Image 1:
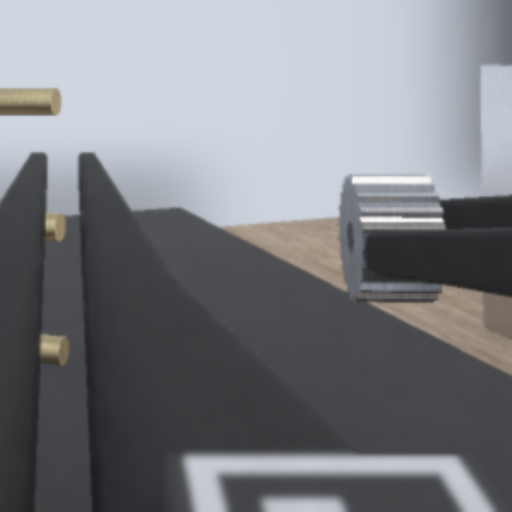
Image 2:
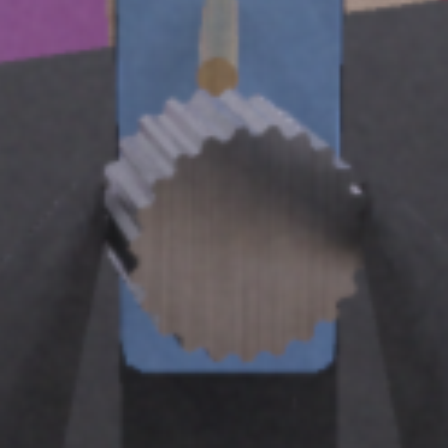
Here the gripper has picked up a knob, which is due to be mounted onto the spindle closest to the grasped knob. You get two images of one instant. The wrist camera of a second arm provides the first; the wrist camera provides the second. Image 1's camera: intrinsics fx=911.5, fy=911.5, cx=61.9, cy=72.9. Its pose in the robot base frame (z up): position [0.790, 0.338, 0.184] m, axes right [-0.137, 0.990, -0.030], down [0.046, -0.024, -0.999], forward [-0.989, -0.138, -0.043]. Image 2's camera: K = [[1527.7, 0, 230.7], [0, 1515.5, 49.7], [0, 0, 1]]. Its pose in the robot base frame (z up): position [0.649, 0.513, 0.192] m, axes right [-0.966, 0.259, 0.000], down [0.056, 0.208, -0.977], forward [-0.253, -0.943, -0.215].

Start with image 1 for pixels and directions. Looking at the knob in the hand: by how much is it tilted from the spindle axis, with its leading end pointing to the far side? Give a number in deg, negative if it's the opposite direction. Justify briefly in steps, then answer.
If it were straight, the knob would be seen about 85° from end-on
It's seen about 101° from end-on
Its tail end leans 101 - 85 = 16° to the far side, so its leading end points to the near side
Answer: -16
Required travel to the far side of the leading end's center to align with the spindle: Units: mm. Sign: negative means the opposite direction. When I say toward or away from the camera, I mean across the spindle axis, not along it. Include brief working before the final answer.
Image 1: leading end at (350, 237), spindle at (60, 227)
Image 2: leading end at (211, 199), spindle at (217, 78)
Let g be the gap along the axis, d the offset away from image 1's camera, and s the offset downward in image 1
s ≈ -1.3 mm
In image 1 it looks 55.3 mm out along the axis: 0.92 g + 0.39 d = 55.3
In image 2 it looks -0.1 mm across the axis (right is positive): 0.98 d - 0.18 s = -0.1
Solving: g = 60.3 mm, d = -0.3 mm
Answer: 0.3
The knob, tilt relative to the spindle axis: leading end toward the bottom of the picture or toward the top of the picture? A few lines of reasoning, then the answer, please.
Leading end at (350, 237)
10 mm back along its center line: (404, 237)
If it were straight, that would be at (406, 240)
The difference has a component of 2.8 px toward the top of the picture
At about 5.41 px/mm, that's 2.8 / 5.41 = 0.5 mm
Its tail end leans asin(0.5 / 10) = 3° that way, so its leading end points toward the bottom of the picture
Answer: down
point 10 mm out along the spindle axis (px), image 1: (103, 229)
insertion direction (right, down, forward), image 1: [-0.92, 0.01, 0.39]
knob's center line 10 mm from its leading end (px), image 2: (239, 231)
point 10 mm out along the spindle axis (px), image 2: (216, 95)
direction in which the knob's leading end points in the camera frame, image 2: [-0.28, -0.22, 0.93]
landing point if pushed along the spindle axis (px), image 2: (217, 68)
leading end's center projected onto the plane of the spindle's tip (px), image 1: (59, 221)
